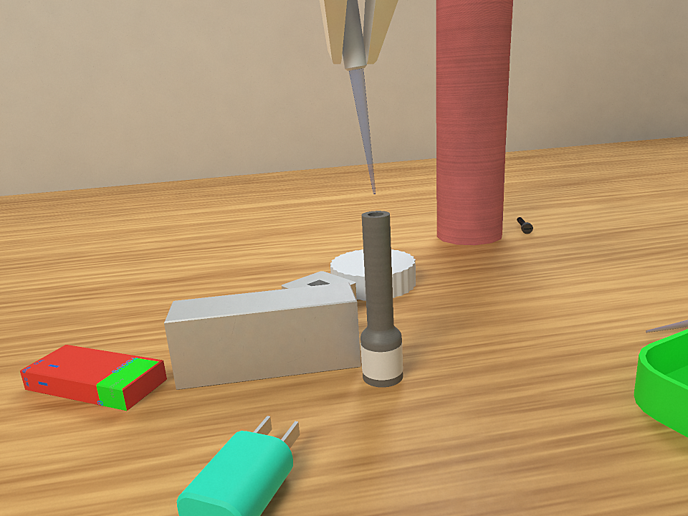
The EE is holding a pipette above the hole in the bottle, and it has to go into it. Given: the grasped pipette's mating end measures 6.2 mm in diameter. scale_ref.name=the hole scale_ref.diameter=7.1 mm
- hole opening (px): (375, 214)
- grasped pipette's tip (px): (374, 193)
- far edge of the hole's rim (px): (375, 212)
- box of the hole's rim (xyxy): [367, 212, 383, 216]
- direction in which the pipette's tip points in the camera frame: [0.16, 0.94, 0.31]
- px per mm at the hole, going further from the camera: 0.6
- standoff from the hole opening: 8.2 mm
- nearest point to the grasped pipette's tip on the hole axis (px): (374, 196)
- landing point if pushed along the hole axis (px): (375, 211)
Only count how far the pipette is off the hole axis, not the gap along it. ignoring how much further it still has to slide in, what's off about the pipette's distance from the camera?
it's too far
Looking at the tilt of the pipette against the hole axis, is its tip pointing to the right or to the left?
right
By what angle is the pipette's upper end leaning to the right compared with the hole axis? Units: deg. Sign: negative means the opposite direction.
-6
